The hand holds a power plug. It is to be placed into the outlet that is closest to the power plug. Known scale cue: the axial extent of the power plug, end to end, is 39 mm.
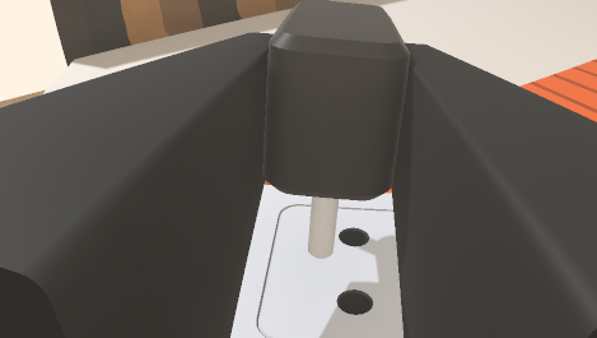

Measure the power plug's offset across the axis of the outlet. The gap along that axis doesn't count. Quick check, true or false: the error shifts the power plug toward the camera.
False
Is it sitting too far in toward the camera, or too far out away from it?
Too far out away from it
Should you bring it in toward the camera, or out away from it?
In toward the camera
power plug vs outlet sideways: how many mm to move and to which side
7 mm, right
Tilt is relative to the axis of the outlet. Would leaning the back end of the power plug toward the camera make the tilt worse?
No
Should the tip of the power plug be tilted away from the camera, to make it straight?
Yes
